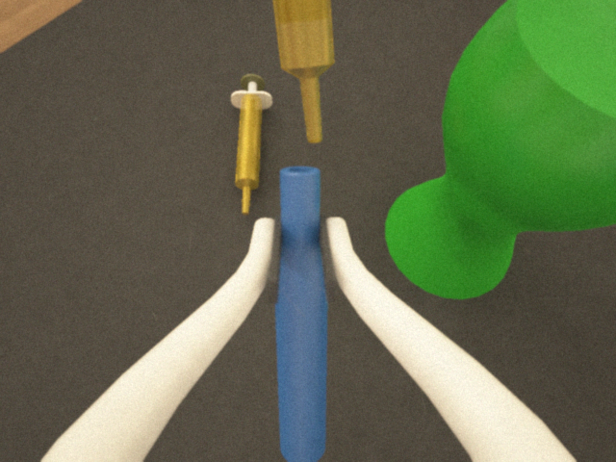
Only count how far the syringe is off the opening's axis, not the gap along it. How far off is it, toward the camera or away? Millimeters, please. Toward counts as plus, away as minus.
-9.6 mm

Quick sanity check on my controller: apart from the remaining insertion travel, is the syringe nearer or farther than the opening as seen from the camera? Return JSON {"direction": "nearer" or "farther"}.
{"direction": "farther"}

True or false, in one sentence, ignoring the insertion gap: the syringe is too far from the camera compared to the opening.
True, it is too far from the camera.

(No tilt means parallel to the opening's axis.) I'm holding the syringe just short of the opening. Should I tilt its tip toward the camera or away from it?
Toward the camera.

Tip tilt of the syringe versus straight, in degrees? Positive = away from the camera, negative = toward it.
+7°

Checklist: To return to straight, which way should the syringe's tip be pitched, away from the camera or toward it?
The tip should be pitched 7° toward the camera.

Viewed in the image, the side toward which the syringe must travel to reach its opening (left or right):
Left

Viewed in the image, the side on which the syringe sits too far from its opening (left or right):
Right

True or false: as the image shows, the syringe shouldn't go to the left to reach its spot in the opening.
False

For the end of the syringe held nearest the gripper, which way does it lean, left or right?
left

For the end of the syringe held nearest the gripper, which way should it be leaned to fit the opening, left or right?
right
